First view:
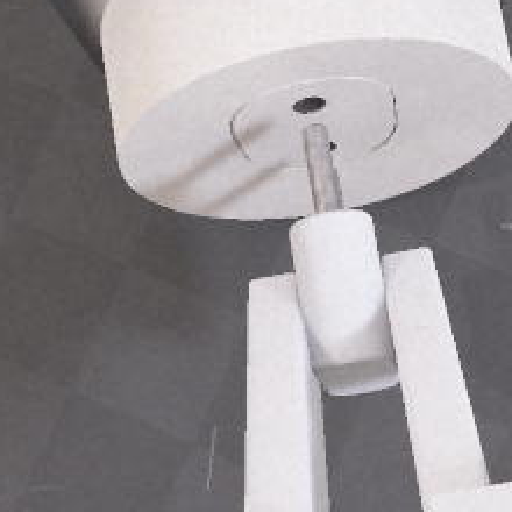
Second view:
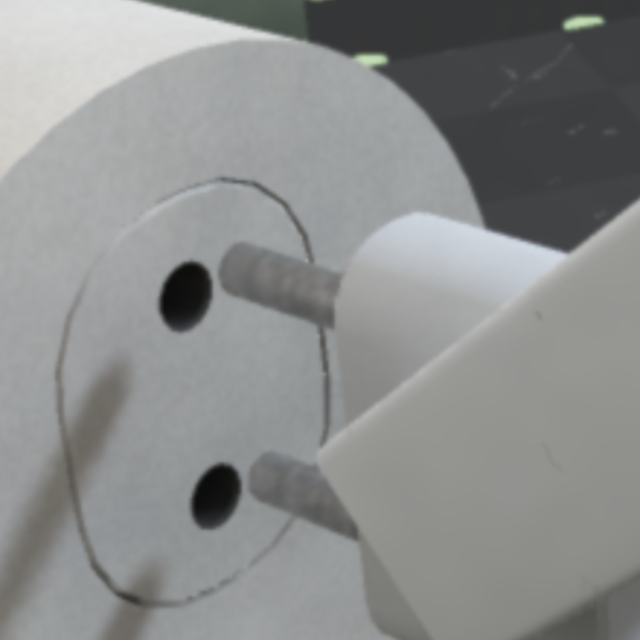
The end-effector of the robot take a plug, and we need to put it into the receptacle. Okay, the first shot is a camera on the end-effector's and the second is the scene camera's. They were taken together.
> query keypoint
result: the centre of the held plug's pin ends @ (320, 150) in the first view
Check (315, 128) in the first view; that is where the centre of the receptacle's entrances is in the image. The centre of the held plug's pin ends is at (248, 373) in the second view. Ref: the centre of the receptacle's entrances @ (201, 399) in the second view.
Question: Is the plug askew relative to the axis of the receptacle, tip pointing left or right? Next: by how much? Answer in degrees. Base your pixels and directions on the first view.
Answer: 0 degrees
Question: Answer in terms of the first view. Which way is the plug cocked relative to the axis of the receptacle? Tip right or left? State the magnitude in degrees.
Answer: 0 degrees
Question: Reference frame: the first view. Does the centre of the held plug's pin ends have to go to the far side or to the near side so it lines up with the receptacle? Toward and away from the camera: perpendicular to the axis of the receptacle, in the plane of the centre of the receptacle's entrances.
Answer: far side
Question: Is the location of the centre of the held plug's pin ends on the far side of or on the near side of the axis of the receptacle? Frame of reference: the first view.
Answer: near side
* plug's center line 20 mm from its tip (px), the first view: (339, 258)
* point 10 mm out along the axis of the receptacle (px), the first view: (324, 180)
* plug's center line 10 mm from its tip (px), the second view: (338, 406)
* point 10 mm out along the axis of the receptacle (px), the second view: (286, 432)
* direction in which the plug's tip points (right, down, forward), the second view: [-0.72, -0.30, 0.63]
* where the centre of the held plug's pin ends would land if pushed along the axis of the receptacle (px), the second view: (197, 354)
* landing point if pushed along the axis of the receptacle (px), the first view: (314, 118)
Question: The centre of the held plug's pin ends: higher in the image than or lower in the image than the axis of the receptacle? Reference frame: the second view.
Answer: higher
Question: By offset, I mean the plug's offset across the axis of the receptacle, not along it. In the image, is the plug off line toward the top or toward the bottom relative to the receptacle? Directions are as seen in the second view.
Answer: Toward the top
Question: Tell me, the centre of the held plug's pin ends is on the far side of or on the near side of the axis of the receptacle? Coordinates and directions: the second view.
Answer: near side
